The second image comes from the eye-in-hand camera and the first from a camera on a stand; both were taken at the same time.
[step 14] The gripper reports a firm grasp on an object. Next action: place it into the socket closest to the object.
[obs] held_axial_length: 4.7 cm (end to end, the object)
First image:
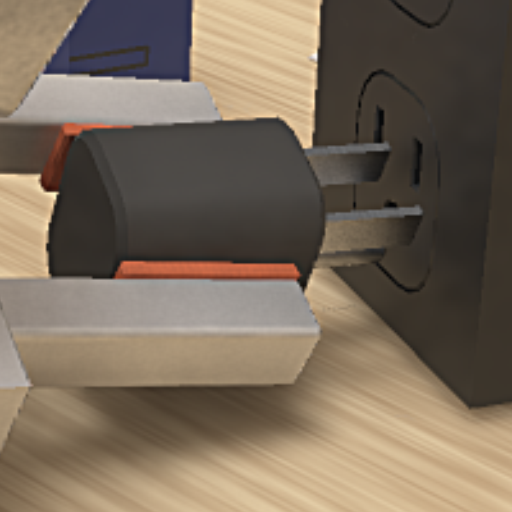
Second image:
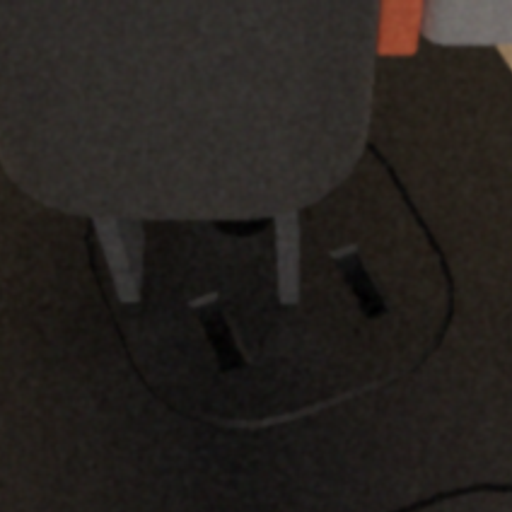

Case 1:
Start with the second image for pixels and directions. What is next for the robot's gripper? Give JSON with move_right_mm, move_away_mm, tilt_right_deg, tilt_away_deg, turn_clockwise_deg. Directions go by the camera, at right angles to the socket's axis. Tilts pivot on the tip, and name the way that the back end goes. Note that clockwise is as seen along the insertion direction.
{"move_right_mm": 4.1, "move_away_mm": -3.3, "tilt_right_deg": 0, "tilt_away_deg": 3, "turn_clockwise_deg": -23}
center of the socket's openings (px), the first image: (394, 181)
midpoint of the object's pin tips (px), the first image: (391, 218)
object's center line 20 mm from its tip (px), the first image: (263, 228)
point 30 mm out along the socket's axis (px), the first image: (200, 204)
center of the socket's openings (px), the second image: (267, 260)
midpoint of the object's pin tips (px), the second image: (213, 219)
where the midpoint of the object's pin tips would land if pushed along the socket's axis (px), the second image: (215, 233)
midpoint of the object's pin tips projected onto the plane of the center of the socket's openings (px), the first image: (401, 217)

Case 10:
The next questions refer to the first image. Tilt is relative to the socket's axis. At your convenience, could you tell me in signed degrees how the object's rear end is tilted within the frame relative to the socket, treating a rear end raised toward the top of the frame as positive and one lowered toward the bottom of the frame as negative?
+2°

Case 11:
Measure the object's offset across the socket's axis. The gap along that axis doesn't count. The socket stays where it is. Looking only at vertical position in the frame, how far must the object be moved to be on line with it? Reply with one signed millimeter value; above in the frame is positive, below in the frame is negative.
+5 mm

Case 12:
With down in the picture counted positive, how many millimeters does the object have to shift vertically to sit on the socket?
-5 mm
